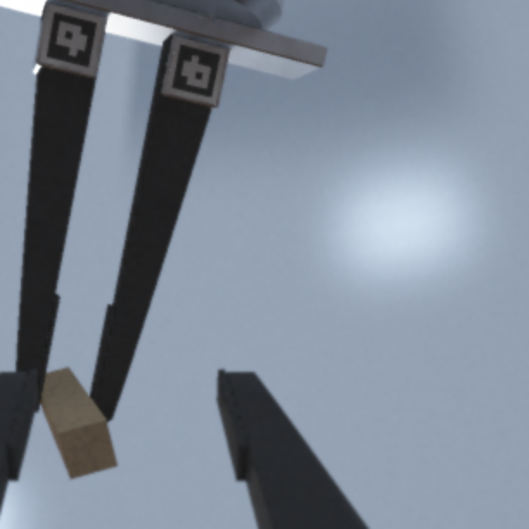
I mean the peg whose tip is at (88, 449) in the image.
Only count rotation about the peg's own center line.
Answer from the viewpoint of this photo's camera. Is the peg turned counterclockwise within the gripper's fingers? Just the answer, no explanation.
yes
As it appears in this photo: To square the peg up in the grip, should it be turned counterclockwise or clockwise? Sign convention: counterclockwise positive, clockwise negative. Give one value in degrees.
-24.8
